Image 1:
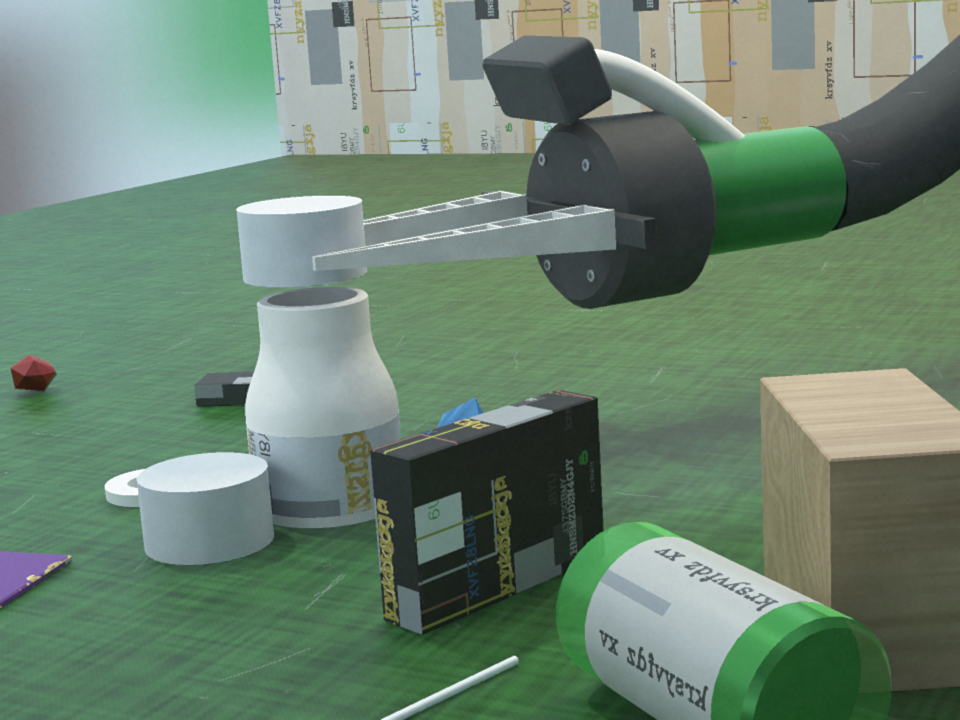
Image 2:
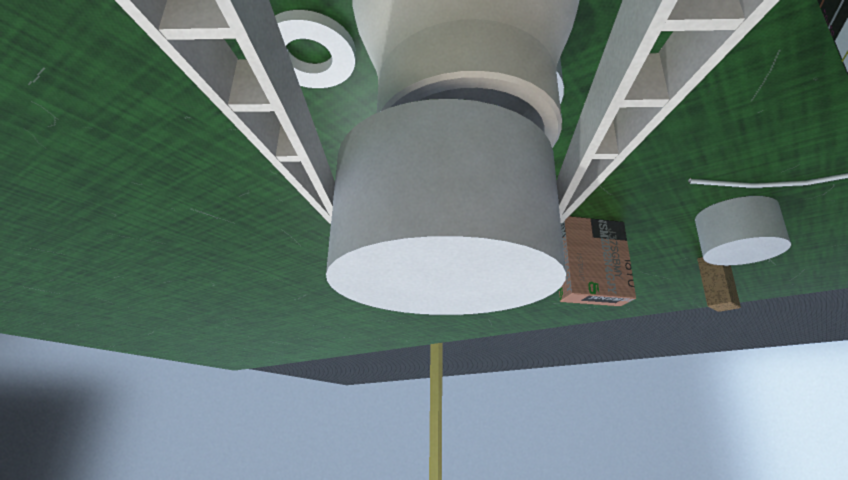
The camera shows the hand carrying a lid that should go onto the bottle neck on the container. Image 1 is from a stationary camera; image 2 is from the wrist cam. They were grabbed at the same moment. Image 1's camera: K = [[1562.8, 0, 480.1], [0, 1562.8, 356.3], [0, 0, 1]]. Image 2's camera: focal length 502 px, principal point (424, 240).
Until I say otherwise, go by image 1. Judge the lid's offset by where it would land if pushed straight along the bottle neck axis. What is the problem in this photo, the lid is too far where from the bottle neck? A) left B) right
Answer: A
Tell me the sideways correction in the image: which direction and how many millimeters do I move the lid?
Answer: Right, 1.9 mm
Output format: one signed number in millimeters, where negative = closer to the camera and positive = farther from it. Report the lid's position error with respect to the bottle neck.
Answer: 4.7
